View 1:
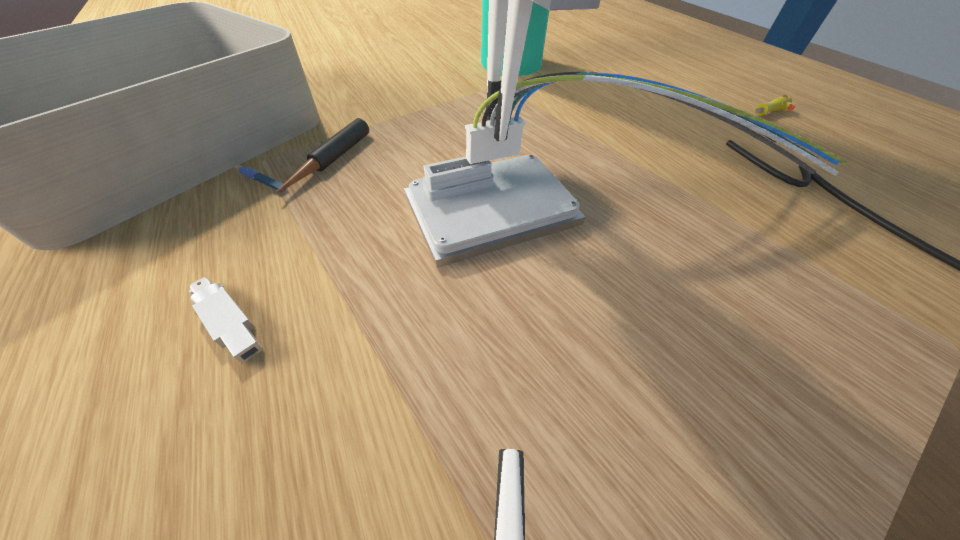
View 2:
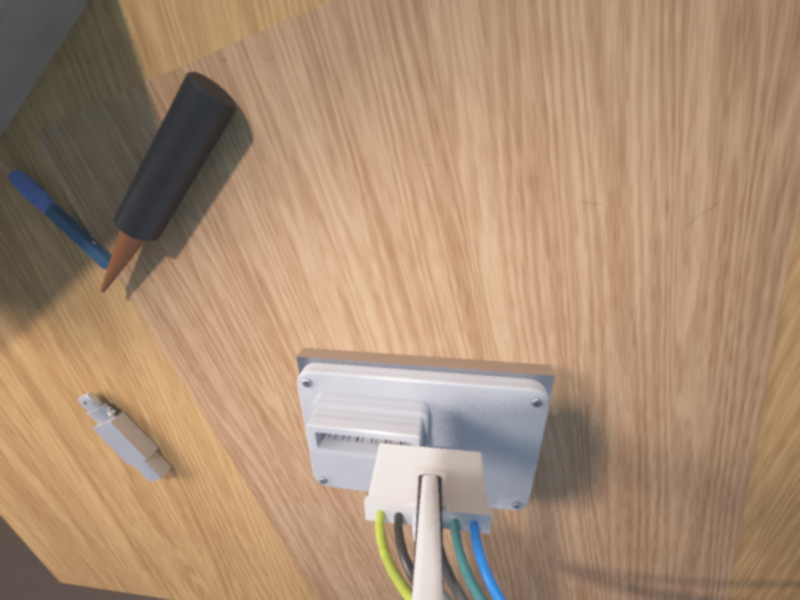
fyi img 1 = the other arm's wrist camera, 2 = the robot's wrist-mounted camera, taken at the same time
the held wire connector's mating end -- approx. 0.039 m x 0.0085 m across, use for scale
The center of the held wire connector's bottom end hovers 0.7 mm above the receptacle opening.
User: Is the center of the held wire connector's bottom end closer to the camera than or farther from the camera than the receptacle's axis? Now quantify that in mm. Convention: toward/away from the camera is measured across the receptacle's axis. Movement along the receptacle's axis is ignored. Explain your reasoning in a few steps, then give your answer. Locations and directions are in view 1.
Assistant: View 1: leading end at (493, 156), receptacle at (457, 164)
View 2: leading end at (429, 455), receptacle at (362, 445)
Let g be the gap along the axis, d the offset away from view 1's camera, and s the offset to the right in view 1
s ≈ 24.9 mm
In view 1 it looks 5.1 mm out along the axis: 0.84 g + 0.55 d - 0.03 s = 5.1
In view 2 it looks -3.9 mm out along the axis: 0.77 g - 0.64 d + 0.07 s = -3.9
Solving: g = 0.7 mm, d = 9.6 mm
=> 9.6 mm farther
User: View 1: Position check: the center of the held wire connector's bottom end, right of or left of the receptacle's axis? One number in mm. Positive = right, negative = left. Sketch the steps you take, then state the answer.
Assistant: Leading end at (493, 156), receptacle at (457, 164)
Gap along the axis ≈ 0.7 mm
Pushed straight in, it lands at (493, 157)
Its miss has a component of 35.0 px right
Scale that way ≈ 1.41 px/mm
Offset = 35.0 / 1.41 = 24.8 mm
=> 24.8
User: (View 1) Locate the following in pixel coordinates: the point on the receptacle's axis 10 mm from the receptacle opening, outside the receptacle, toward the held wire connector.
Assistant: (457, 151)
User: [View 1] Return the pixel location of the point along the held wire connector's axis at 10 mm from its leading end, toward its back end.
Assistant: (494, 143)
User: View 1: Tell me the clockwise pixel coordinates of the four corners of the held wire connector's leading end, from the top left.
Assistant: (465, 157), (514, 148), (519, 154), (470, 164)
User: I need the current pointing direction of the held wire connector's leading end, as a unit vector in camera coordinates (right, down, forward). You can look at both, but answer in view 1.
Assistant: [-0.05, 0.65, 0.76]
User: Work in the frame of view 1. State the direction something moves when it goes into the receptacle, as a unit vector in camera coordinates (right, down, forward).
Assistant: [-0.02, 0.64, 0.77]
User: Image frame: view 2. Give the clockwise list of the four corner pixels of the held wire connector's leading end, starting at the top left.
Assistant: (379, 442), (481, 451), (479, 467), (380, 458)
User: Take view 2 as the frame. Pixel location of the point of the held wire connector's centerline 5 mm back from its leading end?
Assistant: (429, 466)
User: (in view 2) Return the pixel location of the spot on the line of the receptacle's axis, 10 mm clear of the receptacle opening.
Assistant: (356, 466)
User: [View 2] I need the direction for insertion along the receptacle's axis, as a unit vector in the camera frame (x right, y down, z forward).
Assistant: [0.15, -0.41, 0.90]
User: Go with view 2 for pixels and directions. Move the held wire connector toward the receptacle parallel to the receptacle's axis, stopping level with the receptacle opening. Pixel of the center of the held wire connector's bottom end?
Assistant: (429, 453)
